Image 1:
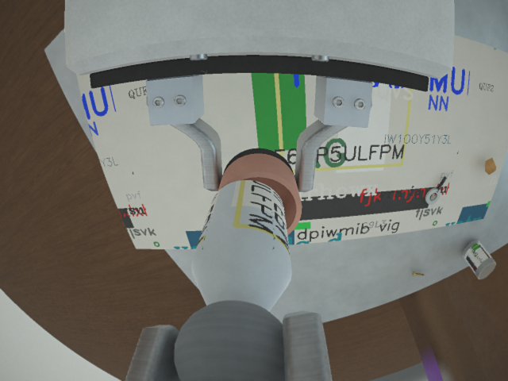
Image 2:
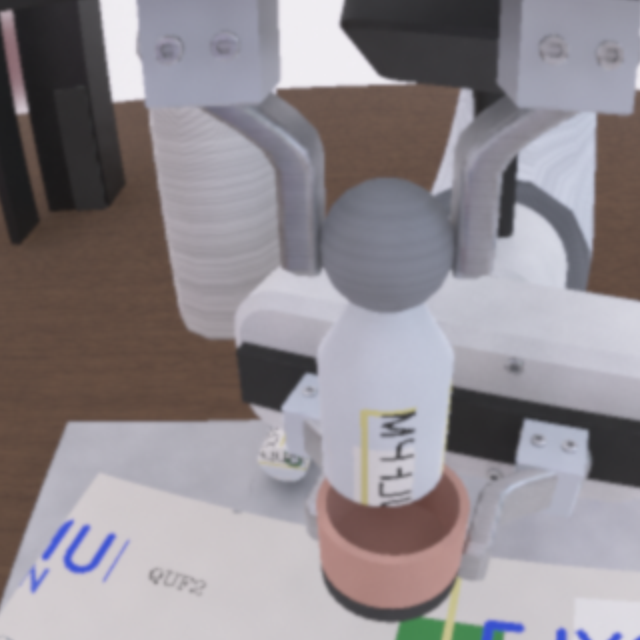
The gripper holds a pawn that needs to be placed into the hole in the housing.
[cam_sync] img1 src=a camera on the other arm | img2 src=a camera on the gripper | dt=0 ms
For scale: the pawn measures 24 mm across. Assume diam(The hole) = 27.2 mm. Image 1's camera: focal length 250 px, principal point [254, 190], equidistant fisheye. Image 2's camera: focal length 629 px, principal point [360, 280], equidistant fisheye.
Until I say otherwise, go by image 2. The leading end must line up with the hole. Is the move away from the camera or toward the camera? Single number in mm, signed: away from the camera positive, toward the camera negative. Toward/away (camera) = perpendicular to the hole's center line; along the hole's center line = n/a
-4.7

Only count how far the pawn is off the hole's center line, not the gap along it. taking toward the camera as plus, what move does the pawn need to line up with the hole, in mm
+4.7 mm

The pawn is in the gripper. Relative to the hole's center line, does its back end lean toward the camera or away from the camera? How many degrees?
Away, 1.2 deg

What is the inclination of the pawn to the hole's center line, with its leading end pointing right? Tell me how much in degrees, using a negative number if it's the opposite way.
0.3

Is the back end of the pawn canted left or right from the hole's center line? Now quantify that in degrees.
Left, 0.3 deg

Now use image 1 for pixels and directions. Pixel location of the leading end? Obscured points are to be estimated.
[247, 212]

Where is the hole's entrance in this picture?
[258, 211]

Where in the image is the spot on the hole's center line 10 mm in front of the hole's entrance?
[257, 229]

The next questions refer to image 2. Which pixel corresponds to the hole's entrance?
[393, 501]

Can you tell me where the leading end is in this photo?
[383, 463]

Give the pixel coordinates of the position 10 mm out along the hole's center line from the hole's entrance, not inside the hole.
[394, 468]

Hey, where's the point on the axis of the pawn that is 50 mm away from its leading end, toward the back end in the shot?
[387, 234]

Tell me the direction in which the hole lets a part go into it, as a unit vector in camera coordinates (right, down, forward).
[0.00, 0.87, 0.49]

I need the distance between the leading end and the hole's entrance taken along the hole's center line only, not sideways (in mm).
6.3 mm

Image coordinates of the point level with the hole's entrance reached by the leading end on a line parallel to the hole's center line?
[382, 484]

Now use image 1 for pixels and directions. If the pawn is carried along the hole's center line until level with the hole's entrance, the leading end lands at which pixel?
[248, 202]

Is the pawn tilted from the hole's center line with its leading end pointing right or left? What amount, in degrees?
Right, 0.6 deg
